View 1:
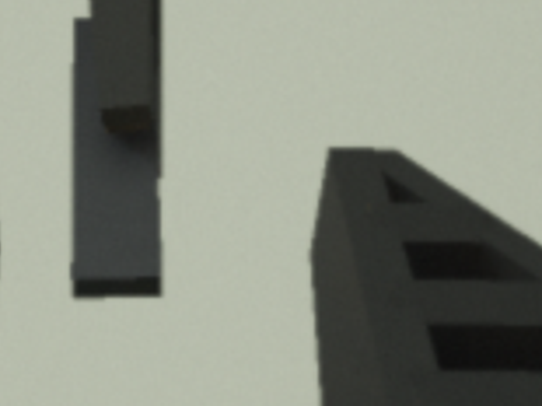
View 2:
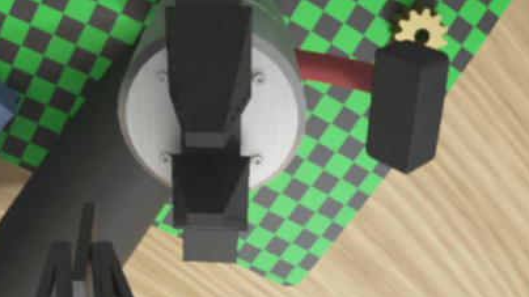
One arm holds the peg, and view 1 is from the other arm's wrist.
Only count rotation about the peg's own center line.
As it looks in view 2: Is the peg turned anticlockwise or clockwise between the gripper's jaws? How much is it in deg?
4.7 degrees anticlockwise
